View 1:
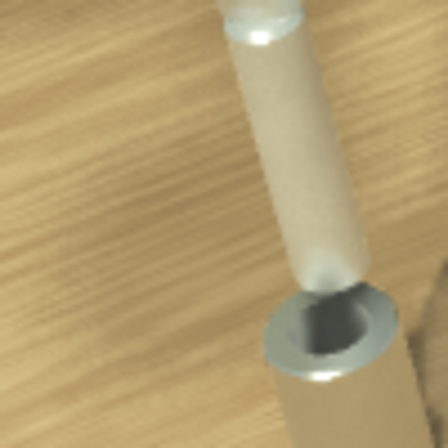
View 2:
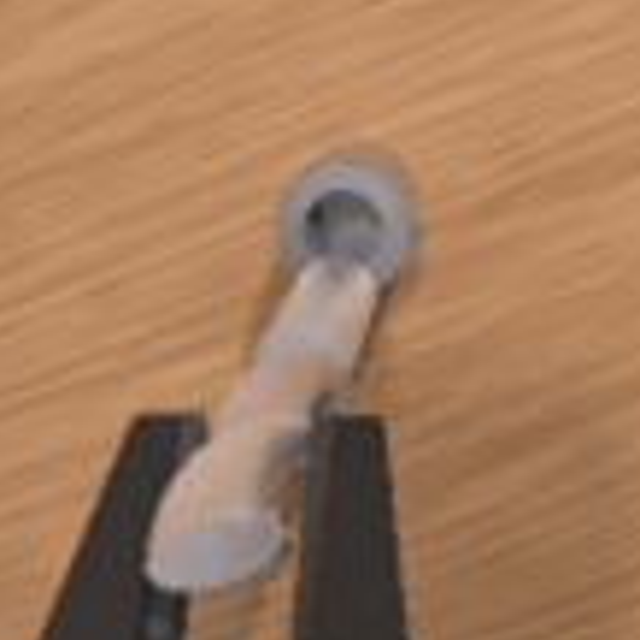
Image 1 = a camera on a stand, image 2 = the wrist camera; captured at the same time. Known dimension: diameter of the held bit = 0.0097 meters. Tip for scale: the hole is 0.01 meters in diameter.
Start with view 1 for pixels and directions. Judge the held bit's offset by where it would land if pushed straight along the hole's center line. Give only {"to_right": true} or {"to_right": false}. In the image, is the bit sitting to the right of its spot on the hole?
{"to_right": true}

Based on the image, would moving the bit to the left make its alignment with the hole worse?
No

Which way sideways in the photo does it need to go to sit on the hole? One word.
left

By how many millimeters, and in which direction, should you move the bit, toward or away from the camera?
7.2 mm toward the camera

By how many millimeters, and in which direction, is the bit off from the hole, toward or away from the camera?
7.2 mm away from the camera
